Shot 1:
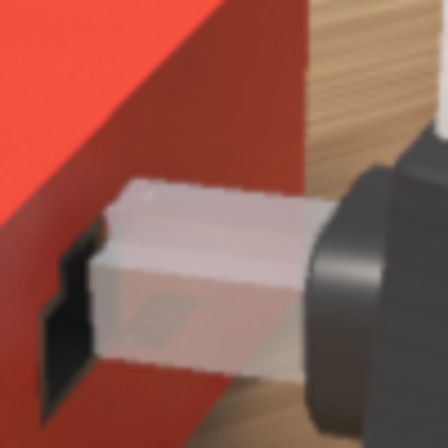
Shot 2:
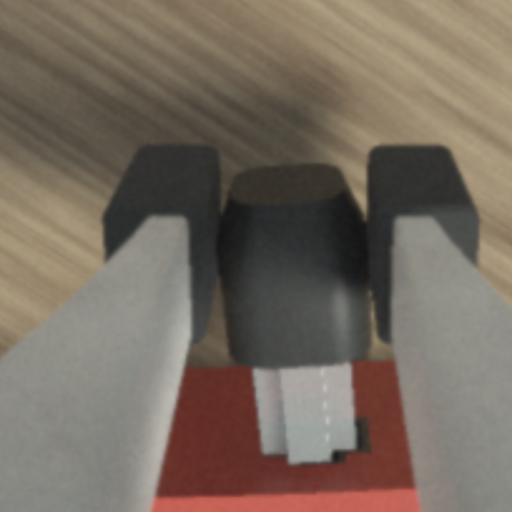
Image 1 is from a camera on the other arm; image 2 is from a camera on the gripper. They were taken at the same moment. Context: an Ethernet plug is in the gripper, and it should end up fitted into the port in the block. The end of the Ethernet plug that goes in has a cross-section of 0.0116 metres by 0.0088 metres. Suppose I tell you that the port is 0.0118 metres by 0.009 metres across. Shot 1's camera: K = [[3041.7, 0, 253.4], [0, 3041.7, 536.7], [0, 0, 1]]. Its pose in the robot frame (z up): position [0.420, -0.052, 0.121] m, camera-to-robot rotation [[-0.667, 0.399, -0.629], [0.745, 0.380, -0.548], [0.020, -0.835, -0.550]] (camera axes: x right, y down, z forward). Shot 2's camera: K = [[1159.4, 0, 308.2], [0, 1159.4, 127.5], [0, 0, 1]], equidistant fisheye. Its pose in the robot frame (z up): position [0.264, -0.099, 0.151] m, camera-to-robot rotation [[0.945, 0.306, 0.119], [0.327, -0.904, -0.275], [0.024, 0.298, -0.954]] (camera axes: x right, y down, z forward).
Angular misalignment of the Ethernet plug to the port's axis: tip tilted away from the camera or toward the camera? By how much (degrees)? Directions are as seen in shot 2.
4 degrees away

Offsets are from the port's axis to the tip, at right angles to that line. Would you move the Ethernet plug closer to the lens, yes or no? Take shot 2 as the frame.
No

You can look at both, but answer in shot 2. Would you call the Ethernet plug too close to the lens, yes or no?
Yes

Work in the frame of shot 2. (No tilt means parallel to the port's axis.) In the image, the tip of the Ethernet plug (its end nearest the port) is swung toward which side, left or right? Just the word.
right
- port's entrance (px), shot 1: [81, 323]
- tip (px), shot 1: [122, 271]
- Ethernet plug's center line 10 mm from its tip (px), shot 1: [267, 289]
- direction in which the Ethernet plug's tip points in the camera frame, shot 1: [-0.95, -0.14, 0.29]
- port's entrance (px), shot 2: [317, 436]
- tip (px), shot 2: [309, 437]
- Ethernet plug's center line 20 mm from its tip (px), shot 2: [297, 301]
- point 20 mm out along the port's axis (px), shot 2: [312, 301]
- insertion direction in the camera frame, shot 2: [0.03, 0.95, 0.30]
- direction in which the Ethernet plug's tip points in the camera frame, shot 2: [0.07, 0.93, 0.36]
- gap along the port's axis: 2.5 mm
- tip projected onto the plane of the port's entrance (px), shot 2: [310, 453]
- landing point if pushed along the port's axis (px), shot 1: [86, 263]
